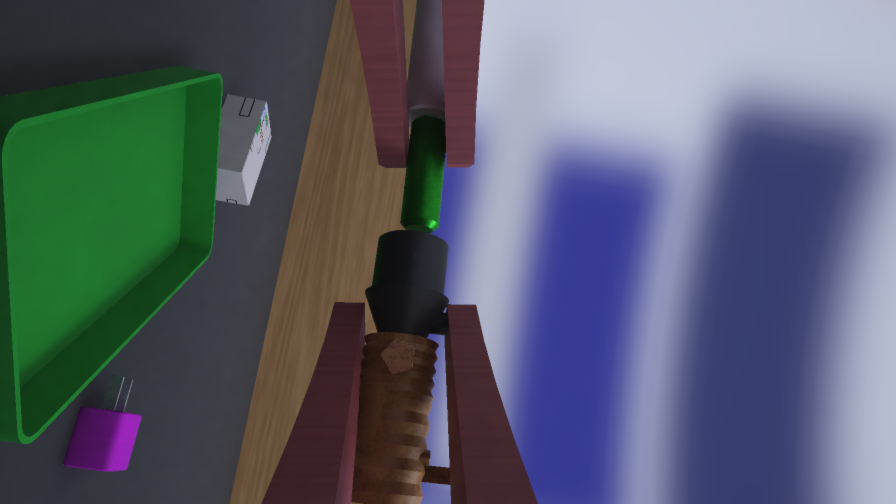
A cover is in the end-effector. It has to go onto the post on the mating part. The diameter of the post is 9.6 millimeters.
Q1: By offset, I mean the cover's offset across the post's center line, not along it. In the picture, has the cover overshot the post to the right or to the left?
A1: It has overshot to the left.
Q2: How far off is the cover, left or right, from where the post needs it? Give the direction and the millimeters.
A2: 0.9 mm left
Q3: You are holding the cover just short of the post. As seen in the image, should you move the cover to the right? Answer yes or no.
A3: Yes
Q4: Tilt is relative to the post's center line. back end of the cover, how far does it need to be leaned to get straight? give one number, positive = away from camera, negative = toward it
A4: +2°
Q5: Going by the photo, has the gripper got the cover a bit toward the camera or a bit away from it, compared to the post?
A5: A bit away from the camera, 2.2 mm.
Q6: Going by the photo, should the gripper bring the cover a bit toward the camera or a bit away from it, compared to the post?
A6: A bit toward the camera, 2.2 mm.
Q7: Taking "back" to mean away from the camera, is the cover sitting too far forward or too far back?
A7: too far back
